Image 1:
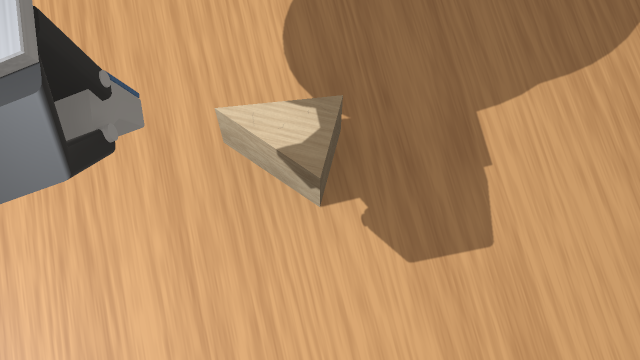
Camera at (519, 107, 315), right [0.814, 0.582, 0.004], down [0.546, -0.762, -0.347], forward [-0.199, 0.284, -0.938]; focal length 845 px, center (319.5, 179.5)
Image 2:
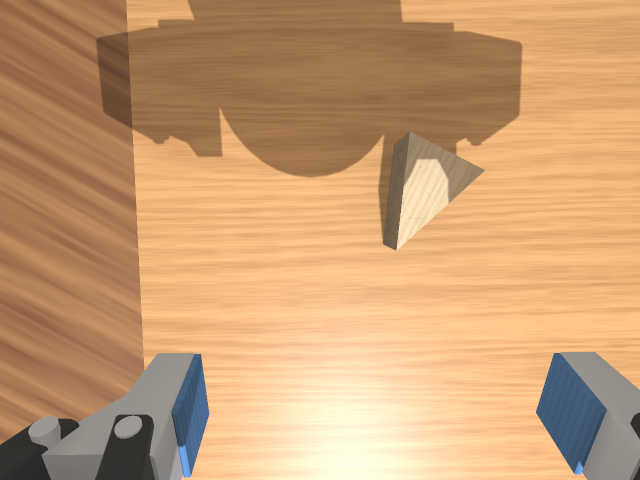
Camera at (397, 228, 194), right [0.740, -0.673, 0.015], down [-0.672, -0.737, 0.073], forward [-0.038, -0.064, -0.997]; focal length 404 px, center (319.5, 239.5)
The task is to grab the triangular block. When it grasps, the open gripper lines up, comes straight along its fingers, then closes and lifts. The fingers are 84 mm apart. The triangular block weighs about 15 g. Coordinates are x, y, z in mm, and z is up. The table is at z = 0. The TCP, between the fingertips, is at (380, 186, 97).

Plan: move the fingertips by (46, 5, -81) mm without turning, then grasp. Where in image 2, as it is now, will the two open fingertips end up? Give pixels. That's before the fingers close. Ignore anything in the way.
(322, 229) and (512, 229)

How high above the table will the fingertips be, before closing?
16 mm

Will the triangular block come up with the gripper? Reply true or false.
true

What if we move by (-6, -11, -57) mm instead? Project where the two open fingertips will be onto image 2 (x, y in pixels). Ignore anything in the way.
(253, 353) and (467, 352)
